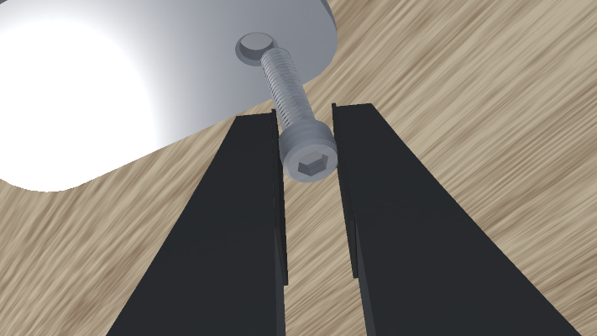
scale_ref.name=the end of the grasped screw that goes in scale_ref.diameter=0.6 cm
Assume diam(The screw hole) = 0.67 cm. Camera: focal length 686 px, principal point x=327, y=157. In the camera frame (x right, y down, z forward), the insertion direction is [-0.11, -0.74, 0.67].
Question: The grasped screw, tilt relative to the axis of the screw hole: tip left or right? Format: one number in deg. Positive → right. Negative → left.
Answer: -8
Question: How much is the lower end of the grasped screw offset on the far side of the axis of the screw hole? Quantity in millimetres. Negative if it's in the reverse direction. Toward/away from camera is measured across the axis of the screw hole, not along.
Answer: -0.5
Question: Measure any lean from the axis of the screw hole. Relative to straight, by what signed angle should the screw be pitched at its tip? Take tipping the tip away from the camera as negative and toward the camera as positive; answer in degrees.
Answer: +5°
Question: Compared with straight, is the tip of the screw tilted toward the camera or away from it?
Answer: The tip is tilted 5° away from the camera.
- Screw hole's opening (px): x=257, y=49
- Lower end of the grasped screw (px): x=275, y=59
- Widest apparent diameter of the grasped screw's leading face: 30 px
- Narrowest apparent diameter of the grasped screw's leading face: 25 px
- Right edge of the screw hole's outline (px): x=274, y=48
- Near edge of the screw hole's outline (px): x=255, y=35
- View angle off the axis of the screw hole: 39 degrees
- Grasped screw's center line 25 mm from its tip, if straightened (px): x=284, y=157
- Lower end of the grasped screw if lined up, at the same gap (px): x=257, y=63
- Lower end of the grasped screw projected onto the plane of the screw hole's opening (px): x=274, y=46
